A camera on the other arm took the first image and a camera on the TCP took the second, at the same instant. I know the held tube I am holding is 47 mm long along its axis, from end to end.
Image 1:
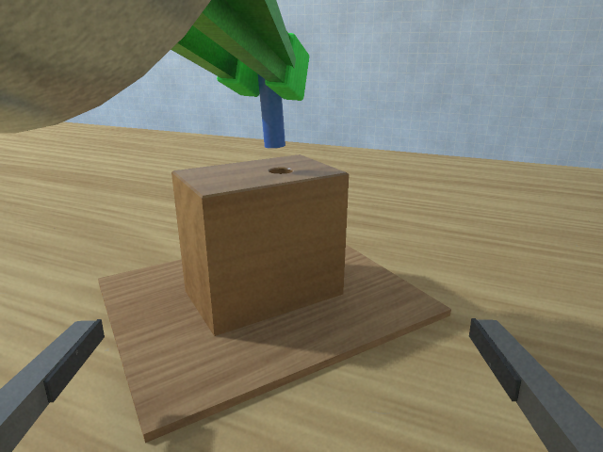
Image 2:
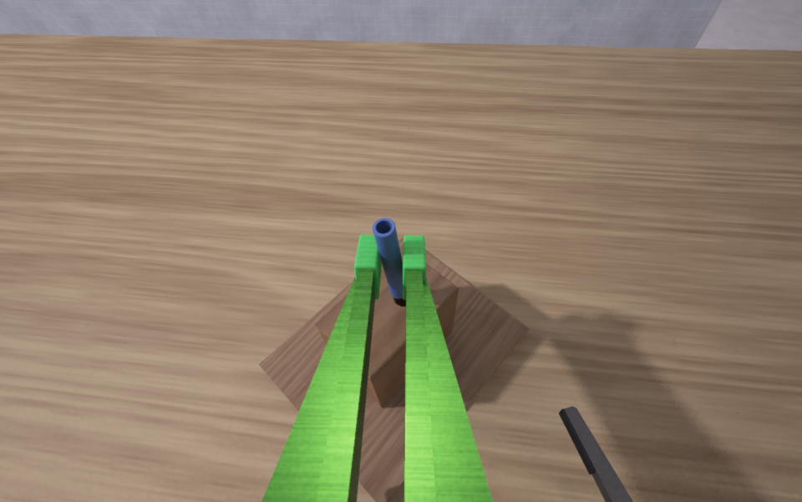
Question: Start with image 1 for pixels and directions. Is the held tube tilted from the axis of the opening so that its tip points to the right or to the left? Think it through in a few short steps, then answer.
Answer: Tip at (274, 145)
10 mm back along its center line: (272, 117)
If it were straight, that would be at (274, 117)
The difference has a component of 1.8 px to the left
At about 2.87 px/mm, that's 1.8 / 2.87 = 0.6 mm
Its top leans asin(0.6 / 10) = 3° that way, so its tip points to the right
Final answer: Right
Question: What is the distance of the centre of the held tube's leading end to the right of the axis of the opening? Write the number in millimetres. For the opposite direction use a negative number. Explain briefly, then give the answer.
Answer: Tip at (274, 145), opening at (280, 170)
Gap along the axis ≈ 9.3 mm
Pushed straight in, it lands at (275, 171)
Its miss has a component of 5.5 px to the left
Scale that way ≈ 2.72 px/mm
Offset = 5.5 / 2.72 = 2.0 mm
Final answer: -2.0
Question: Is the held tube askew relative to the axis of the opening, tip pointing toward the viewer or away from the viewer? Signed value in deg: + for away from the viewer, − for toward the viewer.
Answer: +1
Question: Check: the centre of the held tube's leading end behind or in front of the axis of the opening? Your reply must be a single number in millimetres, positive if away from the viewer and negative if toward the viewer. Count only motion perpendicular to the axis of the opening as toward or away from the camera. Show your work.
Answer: Image 1: tip at (274, 145), opening at (280, 170)
Image 2: tip at (399, 290), opening at (403, 297)
Let g be the gap along the axis, d the offset away from image 1's camera, and s the offset to the right in image 1
s ≈ -2.0 mm
In image 1 it looks 8.8 mm out along the axis: 0.97 g + 0.26 d = 8.8
In image 2 it looks 3.0 mm out along the axis: 0.46 g + 0.86 d + 0.22 s = 3.0
Solving: g = 9.3 mm, d = -1.0 mm
Final answer: -1.0
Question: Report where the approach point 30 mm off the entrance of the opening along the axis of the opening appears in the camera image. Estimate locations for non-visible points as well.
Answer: (279, 85)
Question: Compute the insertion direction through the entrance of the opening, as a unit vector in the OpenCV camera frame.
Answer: [0.00, 0.92, 0.38]
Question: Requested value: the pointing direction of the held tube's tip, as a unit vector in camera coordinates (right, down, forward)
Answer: [0.06, 0.92, 0.40]
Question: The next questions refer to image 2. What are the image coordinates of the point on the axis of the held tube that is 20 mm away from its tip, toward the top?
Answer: (393, 267)
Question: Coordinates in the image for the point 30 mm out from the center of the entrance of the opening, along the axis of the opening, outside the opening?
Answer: (400, 261)
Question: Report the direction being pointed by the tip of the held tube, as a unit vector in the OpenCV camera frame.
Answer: [0.10, 0.52, 0.85]
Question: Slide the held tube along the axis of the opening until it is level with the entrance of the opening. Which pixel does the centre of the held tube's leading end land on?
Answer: (400, 300)
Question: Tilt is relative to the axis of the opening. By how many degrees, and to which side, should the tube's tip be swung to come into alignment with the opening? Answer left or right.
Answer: 3 degrees, left
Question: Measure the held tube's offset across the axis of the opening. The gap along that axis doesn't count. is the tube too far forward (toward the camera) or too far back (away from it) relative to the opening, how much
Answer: too far forward, 1.4 mm
